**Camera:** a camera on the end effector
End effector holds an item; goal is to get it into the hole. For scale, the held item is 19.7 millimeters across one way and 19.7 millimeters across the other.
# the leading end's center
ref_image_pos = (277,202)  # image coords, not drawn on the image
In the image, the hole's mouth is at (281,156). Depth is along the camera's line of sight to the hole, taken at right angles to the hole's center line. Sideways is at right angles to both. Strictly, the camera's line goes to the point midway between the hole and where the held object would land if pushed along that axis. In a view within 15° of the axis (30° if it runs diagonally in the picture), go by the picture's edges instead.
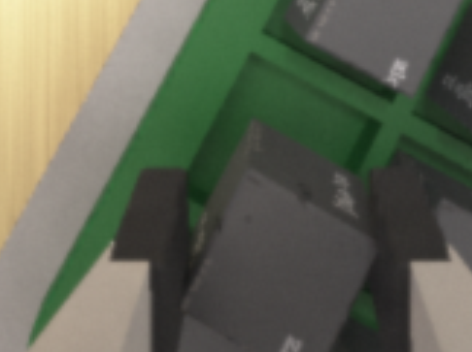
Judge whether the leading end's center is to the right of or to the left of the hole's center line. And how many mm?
3.0 mm left
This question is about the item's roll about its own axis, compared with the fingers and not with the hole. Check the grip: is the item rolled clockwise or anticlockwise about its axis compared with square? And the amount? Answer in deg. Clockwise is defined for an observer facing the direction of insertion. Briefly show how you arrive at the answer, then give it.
Across its leading end, its midline runs from (227,172) to (328,231)
Square in the fingers, that would run from (220,202) to (335,202)
So it's rolled about 29° clockwise
So: 29° clockwise
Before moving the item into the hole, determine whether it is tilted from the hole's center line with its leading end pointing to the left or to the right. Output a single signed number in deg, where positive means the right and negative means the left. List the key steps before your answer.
Leading end at (277,202)
20 mm back along its center line: (278,259)
If it were straight, that would be at (297,261)
The difference has a component of 16.8 px to the left
At about 7.58 px/mm, that's 16.8 / 7.58 = 2.2 mm
Its rear end leans asin(2.2 / 20) = 6° that way, so its leading end points to the right
So: 6
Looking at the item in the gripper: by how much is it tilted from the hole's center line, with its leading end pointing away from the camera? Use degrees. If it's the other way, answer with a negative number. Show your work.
Leading end at (277,202)
20 mm back along its center line: (278,259)
If it were straight, that would be at (297,261)
The difference has a component of 8.6 px nearer to the camera
At about 7.64 px/mm, that's 8.6 / 7.64 = 1.1 mm
Its rear end leans asin(1.1 / 20) = 3° that way, so its leading end points further from the camera
So: 3
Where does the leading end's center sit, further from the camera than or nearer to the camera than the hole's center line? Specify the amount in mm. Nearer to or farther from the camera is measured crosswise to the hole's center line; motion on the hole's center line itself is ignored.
2.1 mm further
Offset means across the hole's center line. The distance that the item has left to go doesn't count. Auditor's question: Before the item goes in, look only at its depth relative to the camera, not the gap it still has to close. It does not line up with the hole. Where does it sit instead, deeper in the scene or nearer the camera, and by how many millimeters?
Deeper in the scene, 2.1 mm
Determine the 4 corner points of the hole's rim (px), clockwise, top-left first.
(250,50), (383,122), (311,264), (175,192)
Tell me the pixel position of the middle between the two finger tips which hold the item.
(278,228)
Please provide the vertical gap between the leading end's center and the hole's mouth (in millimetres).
11.9
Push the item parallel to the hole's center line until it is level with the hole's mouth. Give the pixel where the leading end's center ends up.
(269,175)
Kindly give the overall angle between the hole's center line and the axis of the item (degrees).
7
